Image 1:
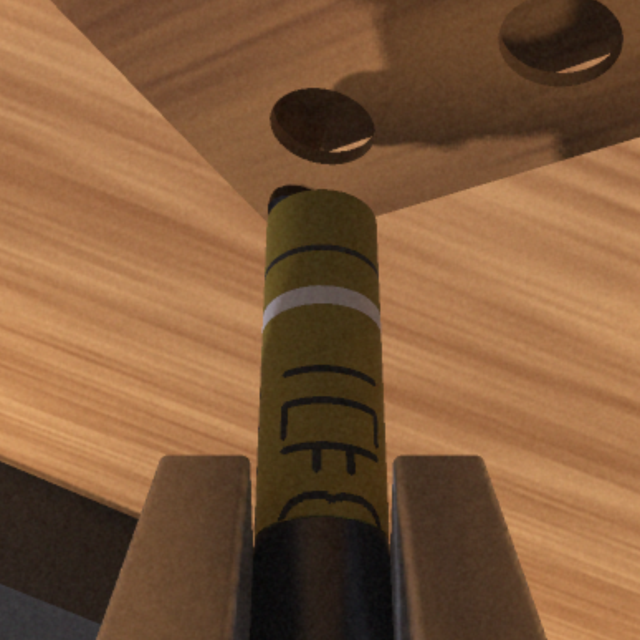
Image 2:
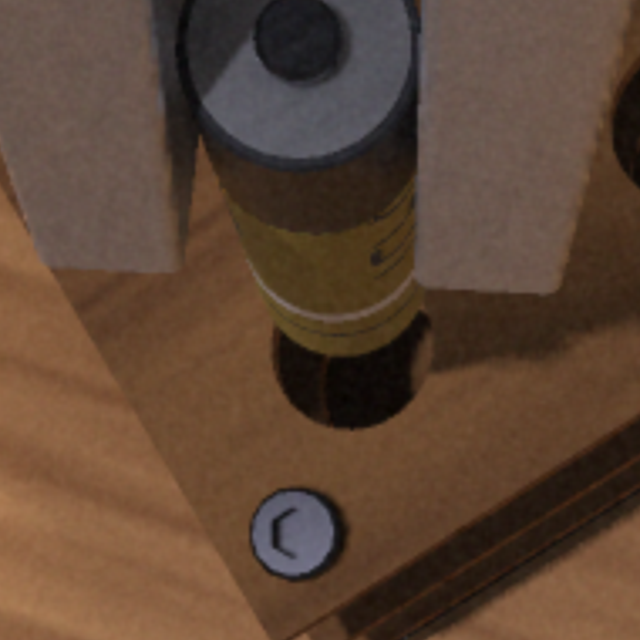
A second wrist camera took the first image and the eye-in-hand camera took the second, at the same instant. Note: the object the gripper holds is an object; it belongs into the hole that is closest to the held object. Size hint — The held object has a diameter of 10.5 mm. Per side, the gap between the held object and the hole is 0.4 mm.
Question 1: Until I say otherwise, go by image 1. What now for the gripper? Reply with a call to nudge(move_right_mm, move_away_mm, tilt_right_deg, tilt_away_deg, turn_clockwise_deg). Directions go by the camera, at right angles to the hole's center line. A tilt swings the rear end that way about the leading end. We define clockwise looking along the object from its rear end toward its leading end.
nudge(-2.2, 2.4, -10, 2, 0)
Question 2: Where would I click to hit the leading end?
[321, 222]
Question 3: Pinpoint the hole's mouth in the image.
[322, 127]
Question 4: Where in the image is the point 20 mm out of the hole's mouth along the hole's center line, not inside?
[284, 277]
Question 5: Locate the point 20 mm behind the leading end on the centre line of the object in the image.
[321, 405]
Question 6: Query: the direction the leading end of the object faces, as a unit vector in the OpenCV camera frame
[0.00, -0.77, 0.64]
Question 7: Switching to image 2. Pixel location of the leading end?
[343, 271]
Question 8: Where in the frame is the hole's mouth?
[351, 346]
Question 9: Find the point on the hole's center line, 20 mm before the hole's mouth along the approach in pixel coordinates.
[279, 284]
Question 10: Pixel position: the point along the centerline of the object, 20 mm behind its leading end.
[327, 189]
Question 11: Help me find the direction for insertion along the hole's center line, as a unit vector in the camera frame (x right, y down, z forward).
[0.19, -0.03, 0.98]
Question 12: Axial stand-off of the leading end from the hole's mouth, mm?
14.4 mm
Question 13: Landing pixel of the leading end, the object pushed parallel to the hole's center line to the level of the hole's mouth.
[389, 317]
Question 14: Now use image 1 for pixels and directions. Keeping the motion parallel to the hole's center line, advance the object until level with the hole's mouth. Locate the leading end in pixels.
[346, 117]
